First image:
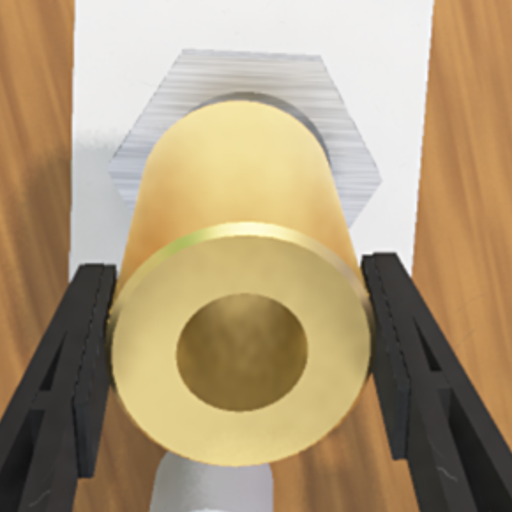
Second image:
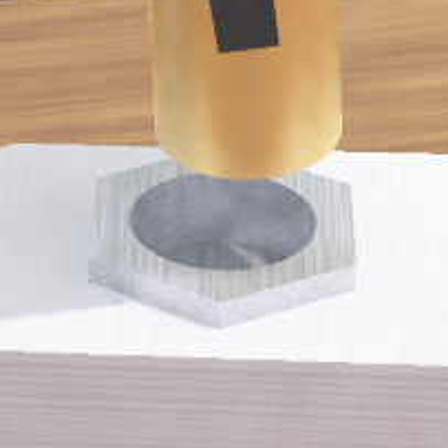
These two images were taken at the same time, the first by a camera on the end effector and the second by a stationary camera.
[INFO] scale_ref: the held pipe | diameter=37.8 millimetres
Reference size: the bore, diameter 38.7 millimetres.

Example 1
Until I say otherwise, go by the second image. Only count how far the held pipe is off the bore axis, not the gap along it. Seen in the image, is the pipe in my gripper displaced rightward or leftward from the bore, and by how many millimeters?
Rightward, 4.9 mm

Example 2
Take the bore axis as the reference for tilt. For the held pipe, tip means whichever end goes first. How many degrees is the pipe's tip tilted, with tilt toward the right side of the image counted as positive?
2.5°

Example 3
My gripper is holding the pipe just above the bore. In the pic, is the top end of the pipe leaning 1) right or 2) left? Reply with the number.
2

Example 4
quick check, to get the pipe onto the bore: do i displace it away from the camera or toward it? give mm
toward the camera, 1.3 mm

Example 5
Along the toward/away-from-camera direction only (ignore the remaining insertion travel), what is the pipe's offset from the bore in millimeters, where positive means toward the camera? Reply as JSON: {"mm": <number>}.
{"mm": -1.3}

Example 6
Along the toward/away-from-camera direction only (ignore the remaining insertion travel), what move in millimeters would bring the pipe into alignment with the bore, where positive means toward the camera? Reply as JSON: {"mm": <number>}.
{"mm": 1.3}

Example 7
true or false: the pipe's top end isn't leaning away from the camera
true

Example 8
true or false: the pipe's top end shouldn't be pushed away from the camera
false

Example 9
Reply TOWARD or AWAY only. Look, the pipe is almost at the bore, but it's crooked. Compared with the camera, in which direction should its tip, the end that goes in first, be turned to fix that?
TOWARD
